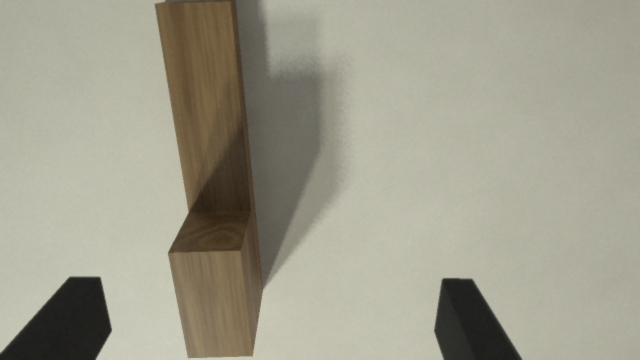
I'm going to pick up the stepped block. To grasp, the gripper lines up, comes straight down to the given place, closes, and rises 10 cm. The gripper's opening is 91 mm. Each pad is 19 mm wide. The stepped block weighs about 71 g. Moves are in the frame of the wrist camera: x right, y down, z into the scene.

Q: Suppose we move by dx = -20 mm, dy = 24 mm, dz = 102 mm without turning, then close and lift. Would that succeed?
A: Yes.

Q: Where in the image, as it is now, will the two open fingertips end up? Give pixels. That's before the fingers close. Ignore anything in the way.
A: (161, 297) and (345, 297)

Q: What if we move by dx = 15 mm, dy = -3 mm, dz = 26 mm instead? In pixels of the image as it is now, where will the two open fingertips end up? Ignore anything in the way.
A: (187, 273) and (462, 275)

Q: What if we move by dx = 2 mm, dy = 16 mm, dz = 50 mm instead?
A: (171, 311) and (408, 312)

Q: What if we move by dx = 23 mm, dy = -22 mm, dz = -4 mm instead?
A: (188, 225) and (527, 227)

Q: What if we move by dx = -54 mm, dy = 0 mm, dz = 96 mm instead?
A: (86, 250) and (276, 252)

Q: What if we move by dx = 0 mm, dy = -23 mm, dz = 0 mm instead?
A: (106, 219) and (437, 221)
